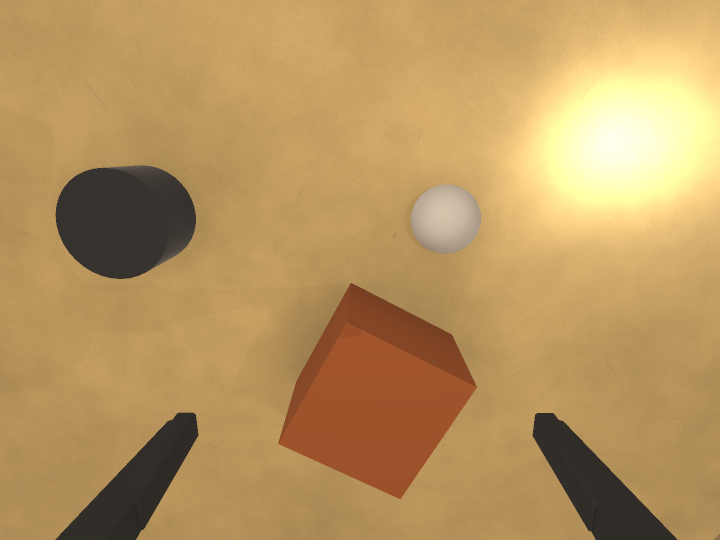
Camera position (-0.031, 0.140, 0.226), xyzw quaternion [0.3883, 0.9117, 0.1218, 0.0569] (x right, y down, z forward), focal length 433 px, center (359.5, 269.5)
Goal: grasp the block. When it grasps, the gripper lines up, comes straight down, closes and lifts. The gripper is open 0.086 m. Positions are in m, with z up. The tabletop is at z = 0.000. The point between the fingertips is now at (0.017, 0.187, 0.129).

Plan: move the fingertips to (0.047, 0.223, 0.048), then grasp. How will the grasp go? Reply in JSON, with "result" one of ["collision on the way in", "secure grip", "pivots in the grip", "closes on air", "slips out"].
{"result": "secure grip"}

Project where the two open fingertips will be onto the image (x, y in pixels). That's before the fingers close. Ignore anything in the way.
(284, 403) and (468, 403)

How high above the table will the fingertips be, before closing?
0.048 m

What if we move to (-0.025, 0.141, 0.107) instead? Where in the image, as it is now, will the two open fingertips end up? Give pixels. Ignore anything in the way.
(190, 171) and (510, 169)

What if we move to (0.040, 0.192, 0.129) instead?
(161, 487) and (481, 488)
